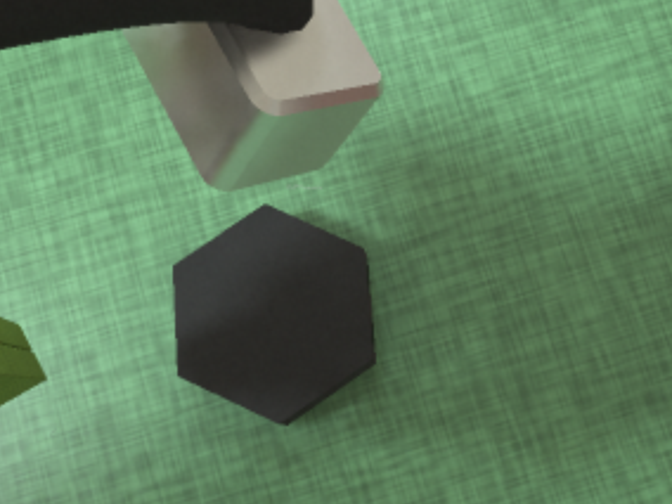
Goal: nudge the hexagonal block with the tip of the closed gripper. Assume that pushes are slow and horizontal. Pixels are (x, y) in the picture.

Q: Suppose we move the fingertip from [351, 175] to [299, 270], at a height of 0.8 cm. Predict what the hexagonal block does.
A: It slides along with almost no turn.
